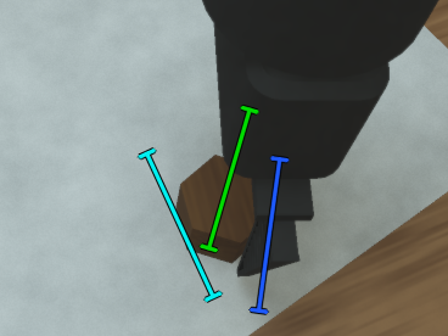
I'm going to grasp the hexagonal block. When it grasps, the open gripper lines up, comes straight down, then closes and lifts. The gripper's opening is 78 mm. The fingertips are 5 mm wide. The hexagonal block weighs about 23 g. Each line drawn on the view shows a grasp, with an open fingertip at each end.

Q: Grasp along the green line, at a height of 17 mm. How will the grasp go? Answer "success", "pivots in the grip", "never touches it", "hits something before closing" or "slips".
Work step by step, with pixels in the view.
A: Open fingertips: [208, 248] and [249, 109]
Way in: clear.
The fingers overlap it by 11 mm from their tips.
Width at the pads: 39 mm
Once gripped, the pads press on it head-on.
Weight: about 23 g
Center of mass: [223, 209], 2 mm horizontally from the middle of where it's gripped
The pads can hold that.
Answer: success
